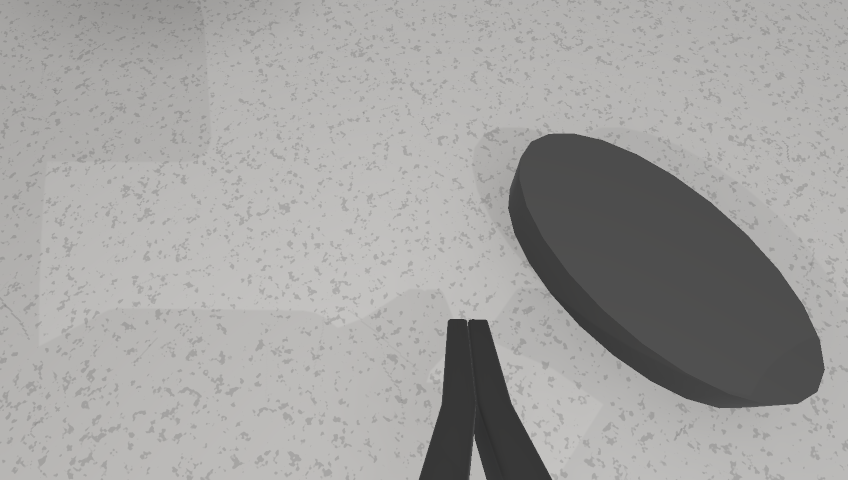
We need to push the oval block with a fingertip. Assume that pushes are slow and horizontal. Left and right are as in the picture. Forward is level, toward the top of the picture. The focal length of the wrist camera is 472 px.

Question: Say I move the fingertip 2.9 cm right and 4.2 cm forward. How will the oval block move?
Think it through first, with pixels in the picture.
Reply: The push goes from (466, 338) to (565, 189).
In the picture, it goes mostly up.
The center of mass is at (643, 265). Projected to the push's height, it's at (649, 260).
The push's line passes left of the center of mass.
Pushing up, left of the center of mass, turns it clockwise.
Answer: It slides, and turns clockwise by about 25° (seen from above).

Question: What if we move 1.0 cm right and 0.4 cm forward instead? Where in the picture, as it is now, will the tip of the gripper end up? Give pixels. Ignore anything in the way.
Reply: (504, 323)

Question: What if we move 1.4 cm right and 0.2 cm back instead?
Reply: (523, 345)

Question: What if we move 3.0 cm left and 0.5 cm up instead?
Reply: (345, 334)
